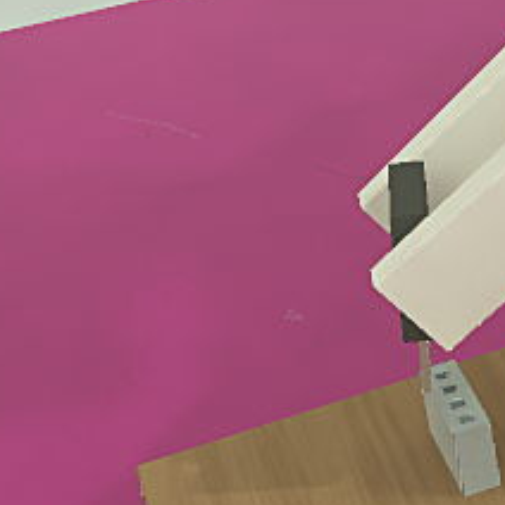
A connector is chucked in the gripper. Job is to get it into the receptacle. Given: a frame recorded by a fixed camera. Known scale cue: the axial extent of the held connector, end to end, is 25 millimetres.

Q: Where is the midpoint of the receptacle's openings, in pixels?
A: [453, 395]
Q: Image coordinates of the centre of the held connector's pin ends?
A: [426, 368]
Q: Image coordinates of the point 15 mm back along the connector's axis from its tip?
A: [414, 259]
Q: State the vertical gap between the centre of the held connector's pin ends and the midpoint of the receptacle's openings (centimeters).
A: 0.21
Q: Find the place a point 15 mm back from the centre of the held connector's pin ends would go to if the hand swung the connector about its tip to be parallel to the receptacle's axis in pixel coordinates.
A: [406, 263]
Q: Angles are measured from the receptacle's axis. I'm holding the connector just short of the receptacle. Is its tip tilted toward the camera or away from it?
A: Toward the camera.
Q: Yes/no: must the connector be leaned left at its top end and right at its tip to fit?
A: yes
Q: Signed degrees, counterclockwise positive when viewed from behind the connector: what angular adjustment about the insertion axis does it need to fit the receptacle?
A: +14
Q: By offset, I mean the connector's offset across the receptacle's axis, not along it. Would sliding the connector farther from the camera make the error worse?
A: Yes
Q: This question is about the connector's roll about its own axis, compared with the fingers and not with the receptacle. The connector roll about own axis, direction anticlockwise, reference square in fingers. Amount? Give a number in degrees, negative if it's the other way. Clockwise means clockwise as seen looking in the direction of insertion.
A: -5
